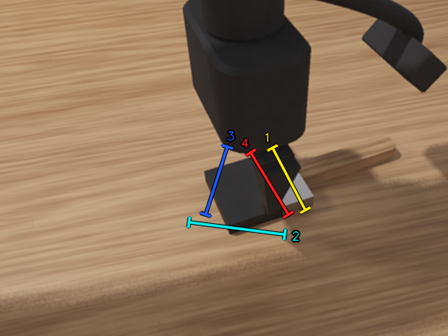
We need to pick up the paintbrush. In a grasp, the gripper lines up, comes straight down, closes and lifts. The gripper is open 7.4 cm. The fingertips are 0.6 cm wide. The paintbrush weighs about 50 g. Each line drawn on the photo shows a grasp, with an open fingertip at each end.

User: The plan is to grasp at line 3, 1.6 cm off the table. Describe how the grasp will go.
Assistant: The fingers miss it, and close on air.
